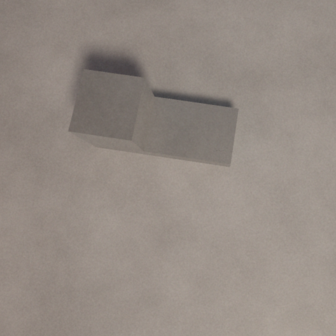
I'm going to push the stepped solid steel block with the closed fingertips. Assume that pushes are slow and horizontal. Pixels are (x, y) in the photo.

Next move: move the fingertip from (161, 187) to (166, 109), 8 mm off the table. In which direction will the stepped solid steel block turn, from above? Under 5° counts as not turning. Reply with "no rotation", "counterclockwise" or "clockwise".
counterclockwise
